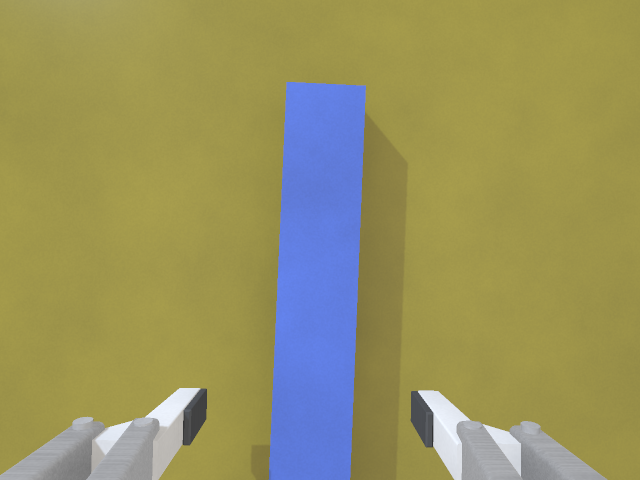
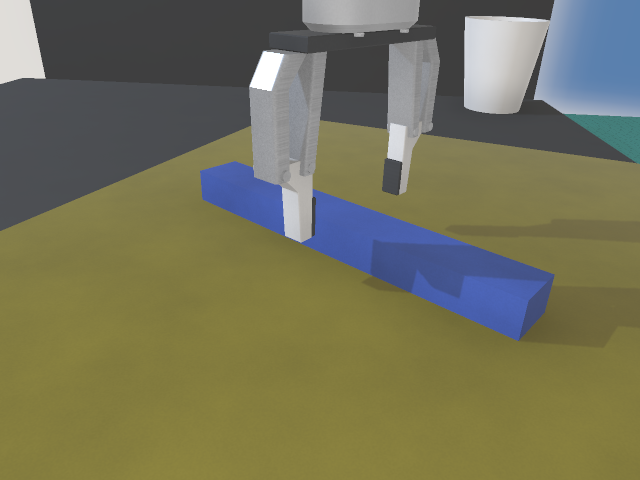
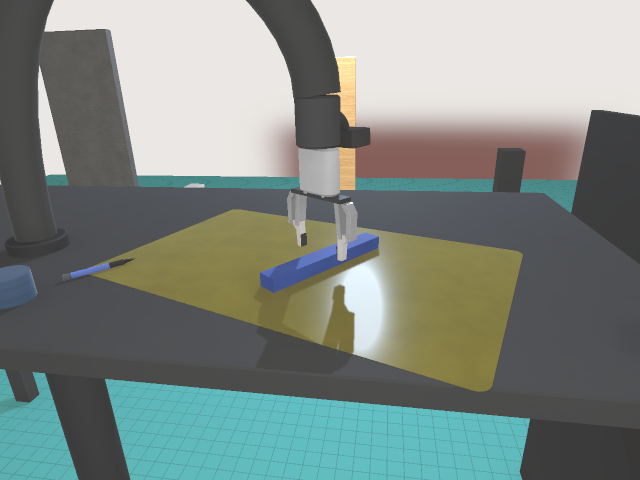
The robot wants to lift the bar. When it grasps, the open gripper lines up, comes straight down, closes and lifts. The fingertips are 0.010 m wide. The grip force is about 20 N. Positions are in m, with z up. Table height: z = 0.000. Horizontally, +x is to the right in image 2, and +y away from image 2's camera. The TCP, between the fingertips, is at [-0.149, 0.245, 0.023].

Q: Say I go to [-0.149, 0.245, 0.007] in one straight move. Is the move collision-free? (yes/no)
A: yes
